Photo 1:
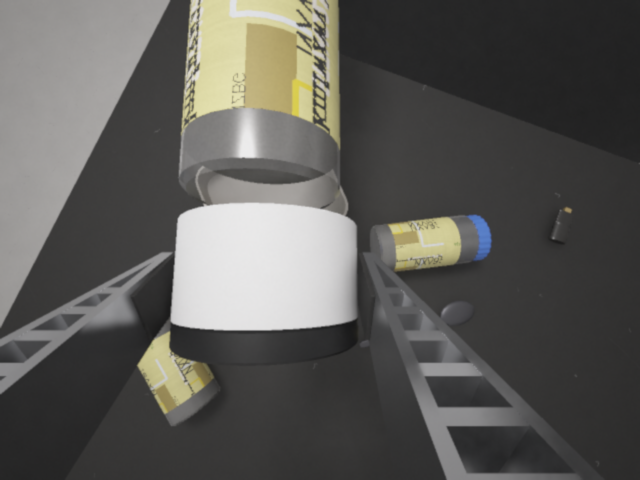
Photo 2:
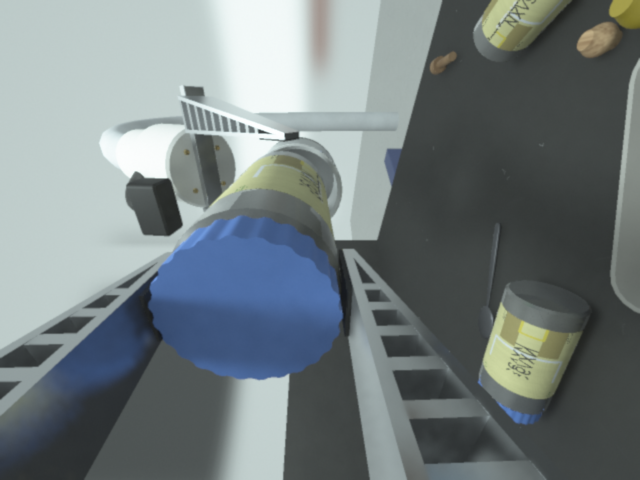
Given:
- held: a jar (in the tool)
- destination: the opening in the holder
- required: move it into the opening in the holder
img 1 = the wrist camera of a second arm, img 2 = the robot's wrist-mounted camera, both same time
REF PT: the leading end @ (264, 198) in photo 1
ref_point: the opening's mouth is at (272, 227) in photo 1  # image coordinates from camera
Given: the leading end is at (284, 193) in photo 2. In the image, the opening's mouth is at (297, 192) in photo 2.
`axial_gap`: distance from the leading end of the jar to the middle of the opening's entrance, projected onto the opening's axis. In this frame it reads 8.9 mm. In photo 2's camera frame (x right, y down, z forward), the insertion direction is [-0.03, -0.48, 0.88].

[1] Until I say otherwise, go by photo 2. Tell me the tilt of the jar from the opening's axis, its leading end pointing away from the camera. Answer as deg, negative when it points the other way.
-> 0

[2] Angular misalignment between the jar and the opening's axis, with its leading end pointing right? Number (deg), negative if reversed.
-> 0

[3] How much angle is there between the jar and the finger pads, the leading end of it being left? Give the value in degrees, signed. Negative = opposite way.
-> 0

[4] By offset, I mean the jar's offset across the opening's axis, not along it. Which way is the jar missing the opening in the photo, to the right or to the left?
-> It's missing it to the left.

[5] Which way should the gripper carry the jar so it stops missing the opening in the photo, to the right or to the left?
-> It should carry it to the right.
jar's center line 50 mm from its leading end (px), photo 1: (267, 69)
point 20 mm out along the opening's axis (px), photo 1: (273, 177)
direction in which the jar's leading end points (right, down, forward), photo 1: [0.00, 0.99, -0.13]
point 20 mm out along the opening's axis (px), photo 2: (295, 201)
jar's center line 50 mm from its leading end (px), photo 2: (275, 224)
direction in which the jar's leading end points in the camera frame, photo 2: [-0.03, -0.48, 0.88]
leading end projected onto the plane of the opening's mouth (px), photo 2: (285, 189)
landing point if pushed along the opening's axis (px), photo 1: (263, 223)

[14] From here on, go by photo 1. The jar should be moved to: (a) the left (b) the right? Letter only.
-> b

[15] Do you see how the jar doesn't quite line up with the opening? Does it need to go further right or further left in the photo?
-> It needs to go further right.

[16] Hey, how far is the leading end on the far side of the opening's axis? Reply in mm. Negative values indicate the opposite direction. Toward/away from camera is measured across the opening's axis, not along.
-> -7
